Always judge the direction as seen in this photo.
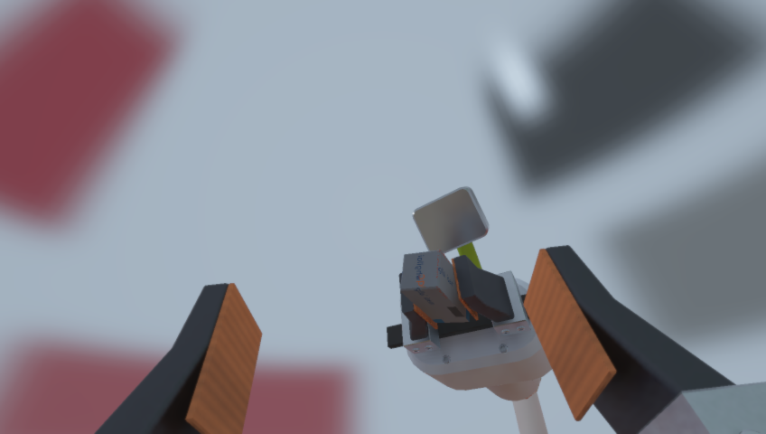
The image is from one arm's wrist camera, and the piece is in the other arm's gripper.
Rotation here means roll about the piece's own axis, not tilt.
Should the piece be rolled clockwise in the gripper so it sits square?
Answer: no

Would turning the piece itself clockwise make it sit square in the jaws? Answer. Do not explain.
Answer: no
